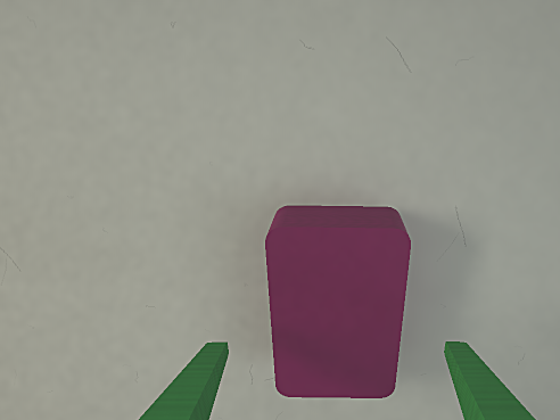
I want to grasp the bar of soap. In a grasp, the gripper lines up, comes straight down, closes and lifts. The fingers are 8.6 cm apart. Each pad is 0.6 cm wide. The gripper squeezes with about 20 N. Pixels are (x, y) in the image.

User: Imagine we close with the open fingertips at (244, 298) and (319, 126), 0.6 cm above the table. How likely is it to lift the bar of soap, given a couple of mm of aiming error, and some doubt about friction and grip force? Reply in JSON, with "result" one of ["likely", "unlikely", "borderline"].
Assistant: {"result": "unlikely"}
